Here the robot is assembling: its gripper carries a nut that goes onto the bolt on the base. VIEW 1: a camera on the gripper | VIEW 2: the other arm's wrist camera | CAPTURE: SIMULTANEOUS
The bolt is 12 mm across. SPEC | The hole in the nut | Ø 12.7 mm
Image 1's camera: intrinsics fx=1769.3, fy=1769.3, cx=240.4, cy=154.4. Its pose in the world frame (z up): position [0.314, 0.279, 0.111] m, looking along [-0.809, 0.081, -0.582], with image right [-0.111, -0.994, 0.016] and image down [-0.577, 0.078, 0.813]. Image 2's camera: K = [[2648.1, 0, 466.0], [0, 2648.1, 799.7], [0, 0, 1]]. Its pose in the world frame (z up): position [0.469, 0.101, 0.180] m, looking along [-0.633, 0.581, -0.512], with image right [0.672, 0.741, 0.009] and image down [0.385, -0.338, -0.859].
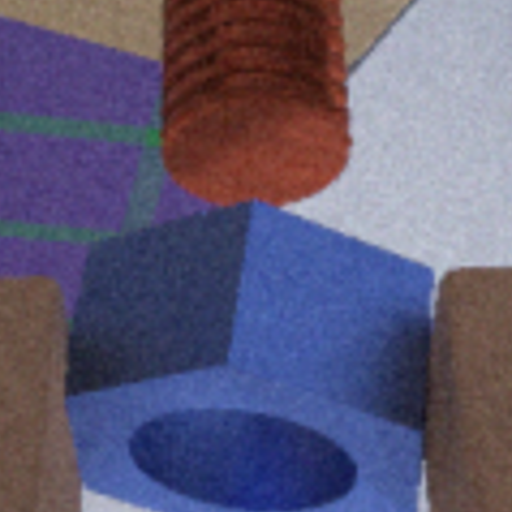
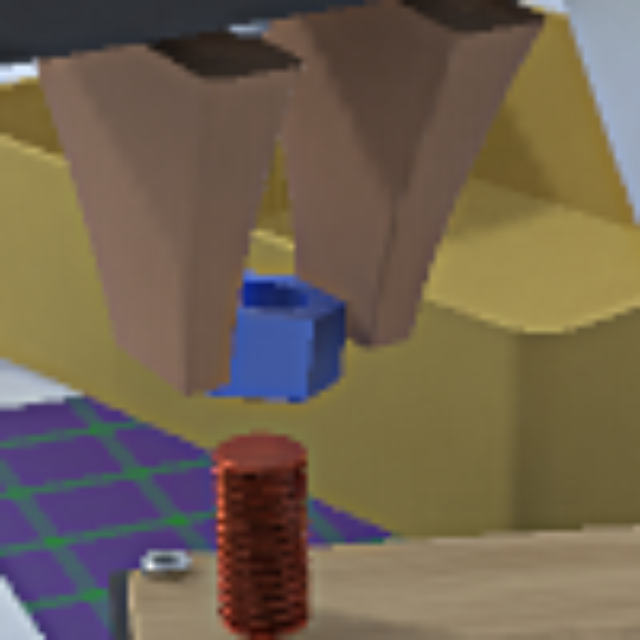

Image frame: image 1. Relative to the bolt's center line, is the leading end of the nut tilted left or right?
right
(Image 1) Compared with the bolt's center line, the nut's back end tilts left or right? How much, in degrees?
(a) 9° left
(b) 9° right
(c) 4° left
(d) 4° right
a
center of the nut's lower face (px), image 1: (266, 302)
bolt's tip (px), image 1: (256, 159)
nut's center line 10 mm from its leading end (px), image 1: (243, 459)
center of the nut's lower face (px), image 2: (250, 375)
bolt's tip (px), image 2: (259, 450)
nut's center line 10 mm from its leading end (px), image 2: (258, 296)
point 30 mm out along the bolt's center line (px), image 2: (251, 215)
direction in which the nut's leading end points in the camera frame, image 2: [-0.13, 0.90, 0.43]
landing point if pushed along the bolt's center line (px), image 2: (253, 448)
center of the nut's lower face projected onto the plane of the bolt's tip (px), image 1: (262, 167)
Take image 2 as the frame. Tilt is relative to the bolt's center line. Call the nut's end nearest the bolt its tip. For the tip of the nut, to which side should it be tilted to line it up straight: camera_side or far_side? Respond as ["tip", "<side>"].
["tip", "far_side"]
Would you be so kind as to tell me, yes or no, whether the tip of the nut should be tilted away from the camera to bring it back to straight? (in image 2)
Yes
